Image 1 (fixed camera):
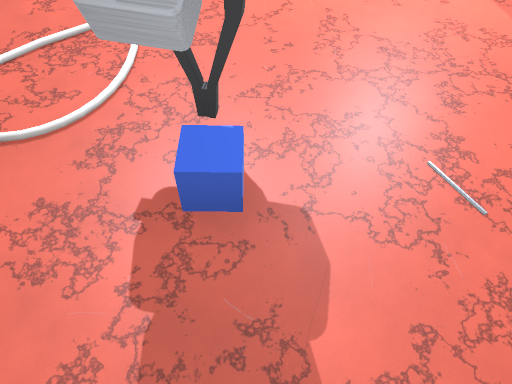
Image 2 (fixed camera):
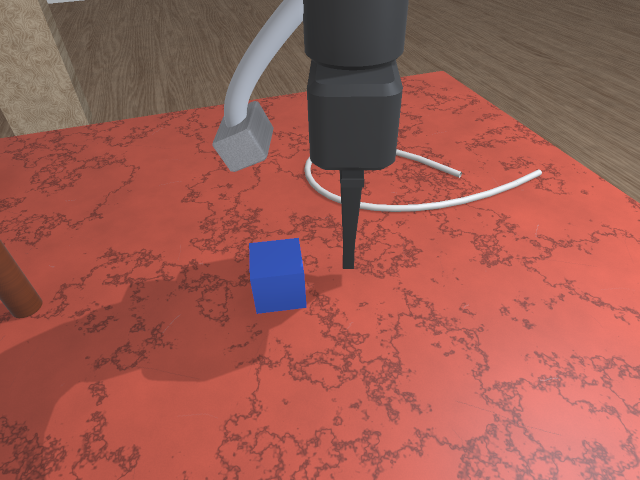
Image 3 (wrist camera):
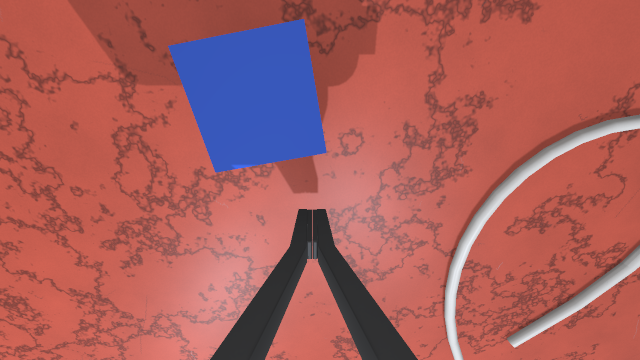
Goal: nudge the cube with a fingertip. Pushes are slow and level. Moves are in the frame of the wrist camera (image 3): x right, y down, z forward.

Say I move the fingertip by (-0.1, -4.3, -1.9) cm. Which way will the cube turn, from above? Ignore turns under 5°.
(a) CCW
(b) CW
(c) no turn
a

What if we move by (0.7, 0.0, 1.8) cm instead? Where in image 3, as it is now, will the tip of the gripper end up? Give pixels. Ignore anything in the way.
(326, 212)

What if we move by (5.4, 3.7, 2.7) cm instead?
(403, 272)

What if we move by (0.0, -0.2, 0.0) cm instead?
(312, 213)
